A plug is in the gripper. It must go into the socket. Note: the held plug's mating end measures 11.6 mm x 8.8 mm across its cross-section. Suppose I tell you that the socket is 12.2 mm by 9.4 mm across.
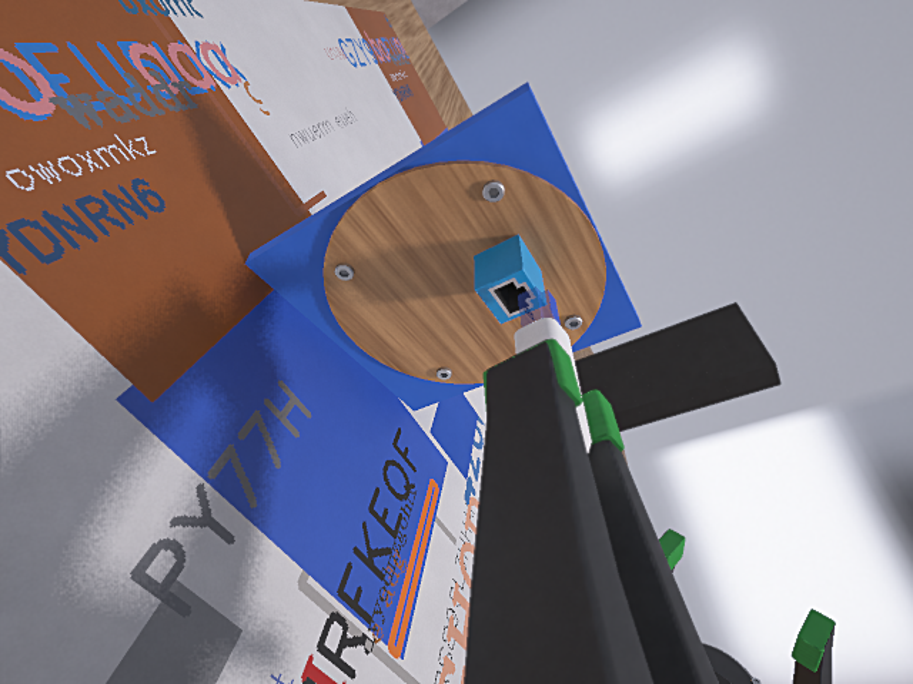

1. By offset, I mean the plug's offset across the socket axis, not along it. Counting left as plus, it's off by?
-7.7 mm
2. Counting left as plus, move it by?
7.7 mm
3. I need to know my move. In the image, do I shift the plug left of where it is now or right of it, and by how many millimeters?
Left of it, 7.7 mm
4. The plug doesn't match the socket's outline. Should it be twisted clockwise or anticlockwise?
clockwise
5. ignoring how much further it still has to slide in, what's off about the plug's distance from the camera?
it's too close
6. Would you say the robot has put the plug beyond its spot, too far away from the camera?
No
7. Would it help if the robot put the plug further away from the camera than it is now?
Yes
